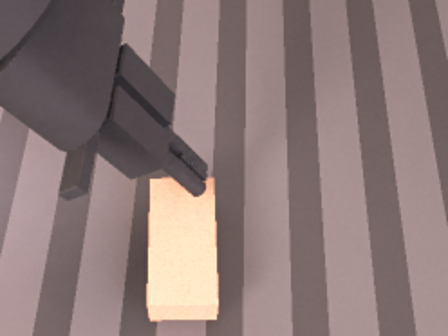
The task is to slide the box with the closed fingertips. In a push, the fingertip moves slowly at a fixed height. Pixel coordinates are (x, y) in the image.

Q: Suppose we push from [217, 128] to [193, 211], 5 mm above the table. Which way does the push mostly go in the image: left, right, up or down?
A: down

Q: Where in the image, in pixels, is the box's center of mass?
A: [182, 247]

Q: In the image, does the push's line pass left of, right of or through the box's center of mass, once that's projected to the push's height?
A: Through it

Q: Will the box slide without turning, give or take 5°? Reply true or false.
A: true
